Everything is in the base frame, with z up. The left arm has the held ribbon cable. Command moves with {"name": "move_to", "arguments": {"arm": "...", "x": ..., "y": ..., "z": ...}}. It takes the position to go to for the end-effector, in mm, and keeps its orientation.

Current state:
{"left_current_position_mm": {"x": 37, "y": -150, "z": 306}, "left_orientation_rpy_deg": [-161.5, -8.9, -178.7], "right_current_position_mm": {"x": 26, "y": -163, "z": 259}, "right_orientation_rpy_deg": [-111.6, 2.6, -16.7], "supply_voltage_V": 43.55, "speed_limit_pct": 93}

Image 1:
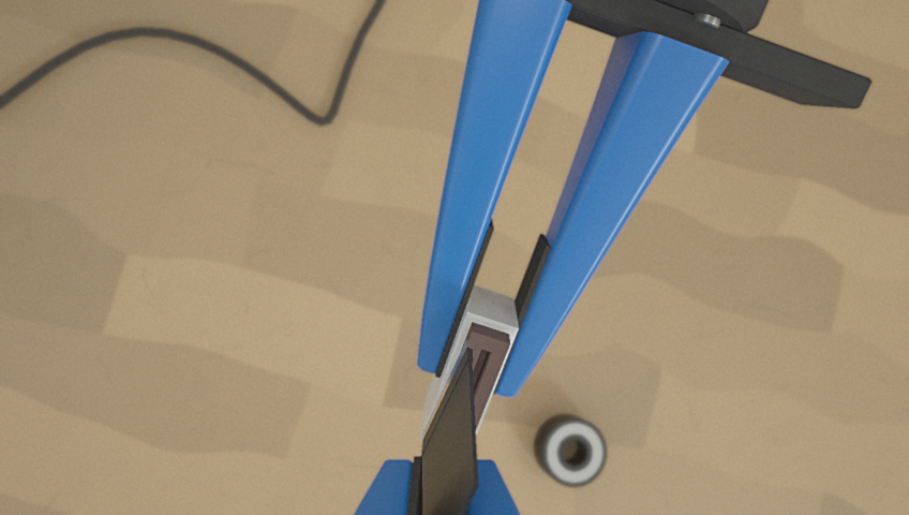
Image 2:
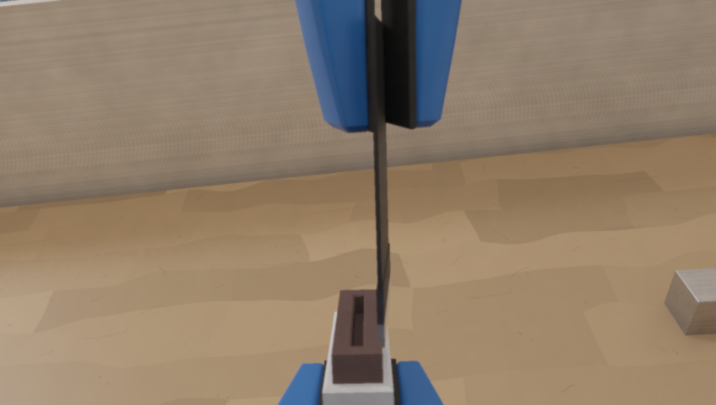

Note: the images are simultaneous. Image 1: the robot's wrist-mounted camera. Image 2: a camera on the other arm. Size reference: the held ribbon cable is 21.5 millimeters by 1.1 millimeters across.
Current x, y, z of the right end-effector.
{"x": 26, "y": -163, "z": 259}
